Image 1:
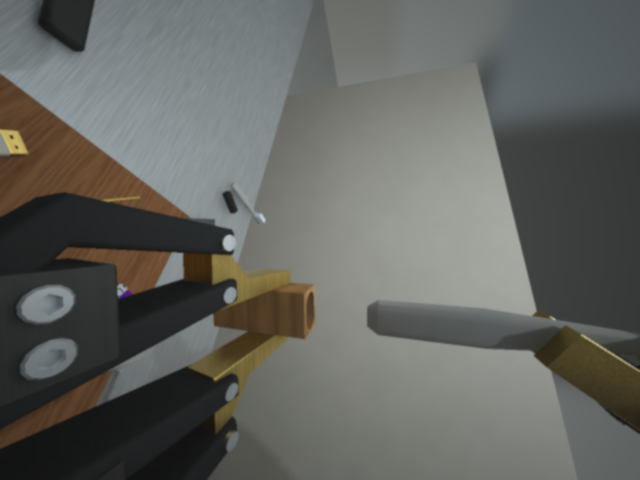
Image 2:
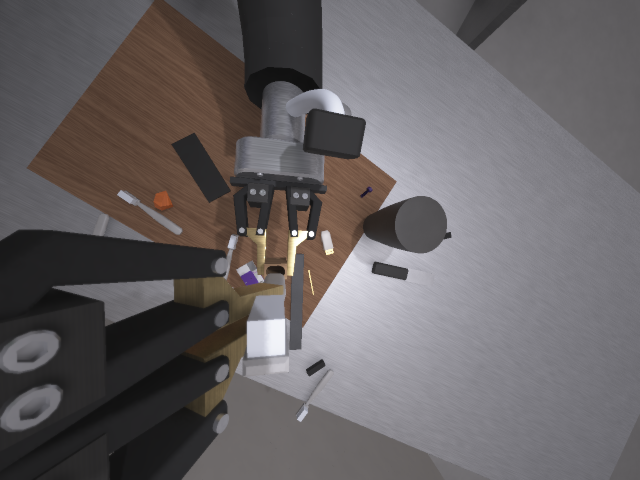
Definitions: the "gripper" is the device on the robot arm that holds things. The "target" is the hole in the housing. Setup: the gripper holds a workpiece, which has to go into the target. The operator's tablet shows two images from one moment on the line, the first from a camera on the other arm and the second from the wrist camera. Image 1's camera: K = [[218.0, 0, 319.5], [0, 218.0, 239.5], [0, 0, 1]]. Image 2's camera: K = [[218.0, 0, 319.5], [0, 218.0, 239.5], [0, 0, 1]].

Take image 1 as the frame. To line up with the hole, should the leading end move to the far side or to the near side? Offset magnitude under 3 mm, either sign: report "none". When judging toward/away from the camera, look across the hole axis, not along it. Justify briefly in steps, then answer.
Leading end at (367, 316), hole at (310, 310)
Gap along the axis ≈ 22.9 mm
Pushed straight in, it lands at (310, 310)
Its miss has a component of 0.0 px to the near side
Scale that way ≈ 0.74 px/mm
Offset = 0.0 / 0.74 = 0.0 mm
=> none
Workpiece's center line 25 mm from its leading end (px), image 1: (440, 323)
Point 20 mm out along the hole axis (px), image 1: (359, 315)
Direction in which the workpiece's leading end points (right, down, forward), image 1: [-0.96, -0.01, 0.28]
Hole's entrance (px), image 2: (275, 271)
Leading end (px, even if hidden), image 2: (274, 277)
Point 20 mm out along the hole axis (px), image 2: (275, 277)
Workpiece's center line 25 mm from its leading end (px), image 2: (274, 286)
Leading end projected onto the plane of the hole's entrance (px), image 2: (275, 271)
